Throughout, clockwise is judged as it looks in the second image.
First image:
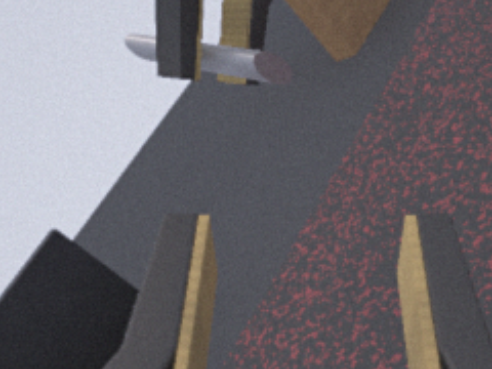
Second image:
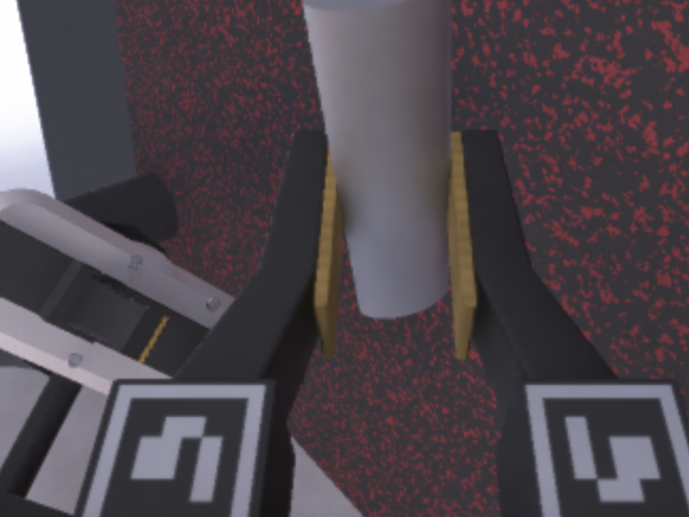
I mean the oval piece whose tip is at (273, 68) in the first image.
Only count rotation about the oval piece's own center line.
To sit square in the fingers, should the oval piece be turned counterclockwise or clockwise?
Clockwise
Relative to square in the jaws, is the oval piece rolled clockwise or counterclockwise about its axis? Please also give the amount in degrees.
Counterclockwise, 16.3 degrees
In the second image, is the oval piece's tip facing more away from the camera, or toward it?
Away
